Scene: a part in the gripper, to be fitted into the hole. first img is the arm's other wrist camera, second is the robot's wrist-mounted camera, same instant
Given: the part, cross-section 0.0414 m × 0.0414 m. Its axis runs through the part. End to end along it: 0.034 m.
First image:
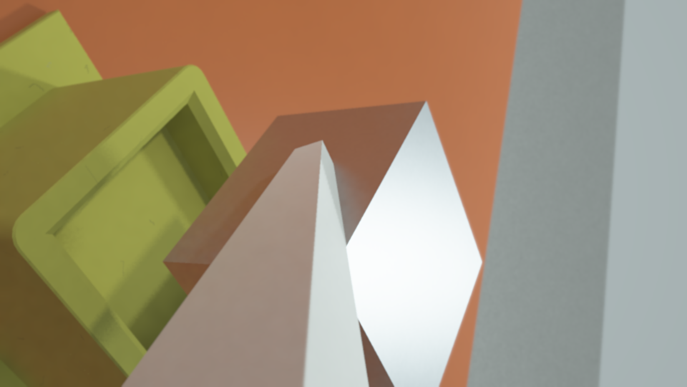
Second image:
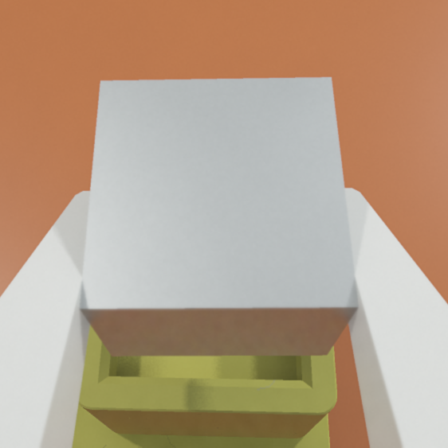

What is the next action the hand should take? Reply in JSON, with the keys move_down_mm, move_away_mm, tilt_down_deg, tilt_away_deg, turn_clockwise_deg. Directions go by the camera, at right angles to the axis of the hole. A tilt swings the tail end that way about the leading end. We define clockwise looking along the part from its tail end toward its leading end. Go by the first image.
{"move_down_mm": -3.2, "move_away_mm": -0.8, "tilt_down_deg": 0, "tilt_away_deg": 0, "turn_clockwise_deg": 1}
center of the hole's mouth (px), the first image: [185, 239]
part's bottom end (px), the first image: [273, 258]
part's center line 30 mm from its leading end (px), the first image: [405, 264]
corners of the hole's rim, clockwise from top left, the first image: [59, 234], [193, 102], [272, 243], [177, 382]
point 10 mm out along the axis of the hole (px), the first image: [218, 241]
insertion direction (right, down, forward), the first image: [-0.85, 0.02, 0.53]
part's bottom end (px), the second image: [217, 253]
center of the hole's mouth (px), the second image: [206, 281]
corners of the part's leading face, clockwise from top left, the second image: [124, 166], [309, 164], [326, 355], [111, 356]
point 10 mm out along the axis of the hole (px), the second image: [205, 268]
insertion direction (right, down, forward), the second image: [0.03, 0.49, 0.87]
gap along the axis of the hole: 24.4 mm
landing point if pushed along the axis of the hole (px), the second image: [218, 288]
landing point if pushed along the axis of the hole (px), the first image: [187, 254]
